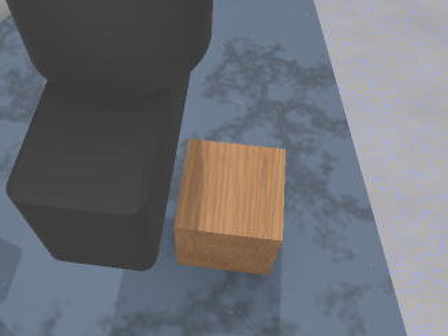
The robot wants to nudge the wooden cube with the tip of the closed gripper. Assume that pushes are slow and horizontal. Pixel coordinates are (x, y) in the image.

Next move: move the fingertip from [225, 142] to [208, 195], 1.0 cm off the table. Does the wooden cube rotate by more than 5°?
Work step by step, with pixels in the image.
In the image, it goes mostly down.
The center of mass is at [229, 208]. Projected to the push's height, it's at [227, 221].
The push's line passes left of the center of mass.
Pushing down, left of the center of mass, turns it counterclockwise.
Answer: Yes
